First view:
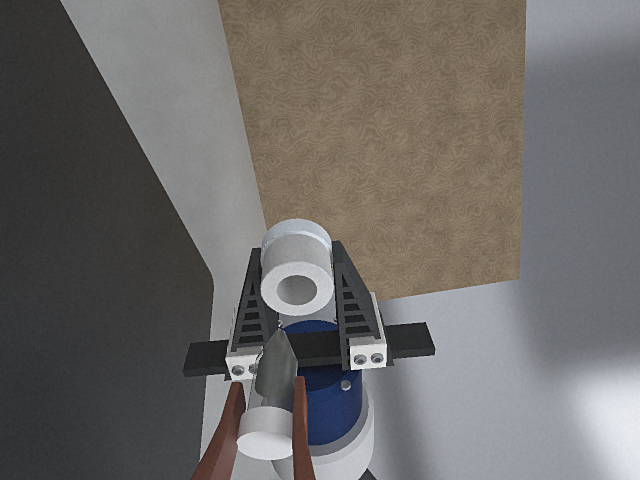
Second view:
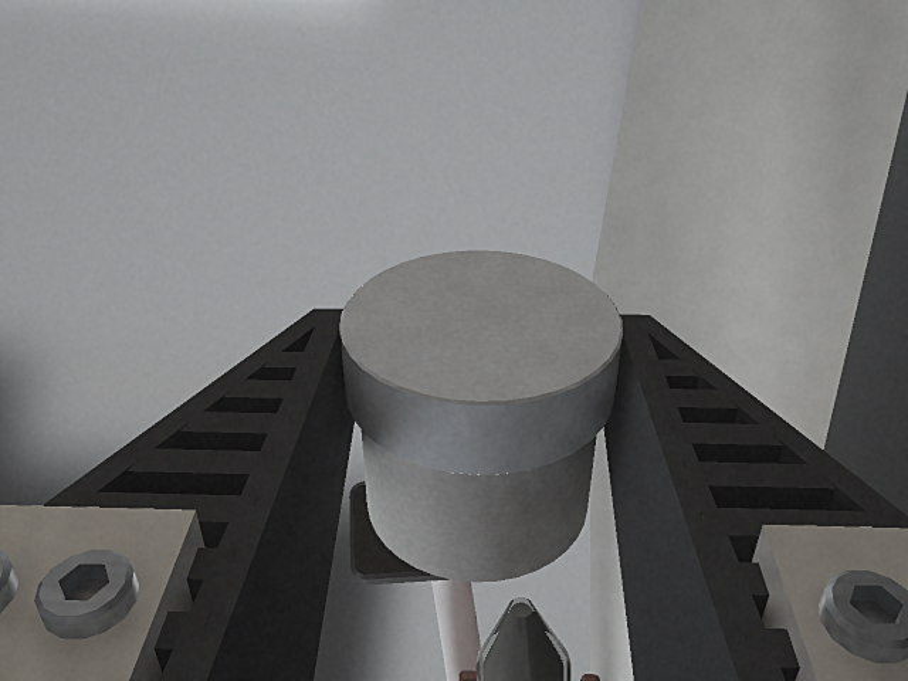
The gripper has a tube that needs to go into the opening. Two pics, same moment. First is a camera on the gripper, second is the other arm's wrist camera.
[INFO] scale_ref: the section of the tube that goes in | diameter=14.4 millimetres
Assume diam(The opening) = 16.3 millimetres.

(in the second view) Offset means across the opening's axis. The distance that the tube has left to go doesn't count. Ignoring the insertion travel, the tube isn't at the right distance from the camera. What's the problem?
It's too close to the camera.
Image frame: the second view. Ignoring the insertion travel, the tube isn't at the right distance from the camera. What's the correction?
Move it farther from the camera.
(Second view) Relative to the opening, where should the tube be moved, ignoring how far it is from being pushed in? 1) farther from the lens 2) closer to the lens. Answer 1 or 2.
1
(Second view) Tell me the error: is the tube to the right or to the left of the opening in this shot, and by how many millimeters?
To the right, 6.7 millimeters
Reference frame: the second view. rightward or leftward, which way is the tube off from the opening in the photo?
rightward
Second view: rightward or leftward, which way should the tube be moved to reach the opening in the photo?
leftward
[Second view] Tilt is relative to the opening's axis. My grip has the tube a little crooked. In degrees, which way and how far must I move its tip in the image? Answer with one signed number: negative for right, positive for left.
-4°
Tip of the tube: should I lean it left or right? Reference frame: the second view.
Right.
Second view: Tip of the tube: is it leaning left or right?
Left.
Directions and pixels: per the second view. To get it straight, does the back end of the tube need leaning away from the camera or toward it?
Away from the camera
